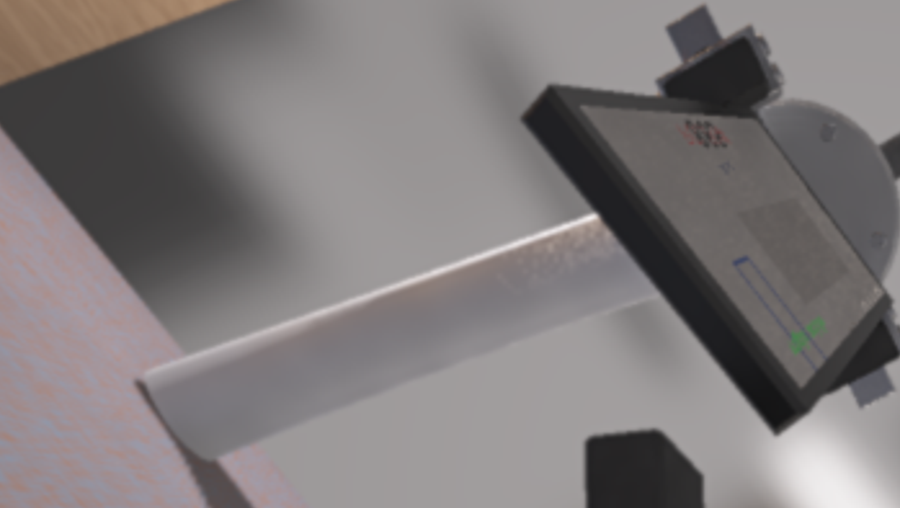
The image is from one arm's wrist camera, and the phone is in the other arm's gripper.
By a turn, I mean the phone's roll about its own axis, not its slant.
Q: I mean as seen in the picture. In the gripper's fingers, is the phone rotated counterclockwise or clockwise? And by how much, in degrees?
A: Counterclockwise, 11.9 degrees
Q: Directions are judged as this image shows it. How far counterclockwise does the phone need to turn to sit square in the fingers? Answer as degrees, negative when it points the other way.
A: -11.9
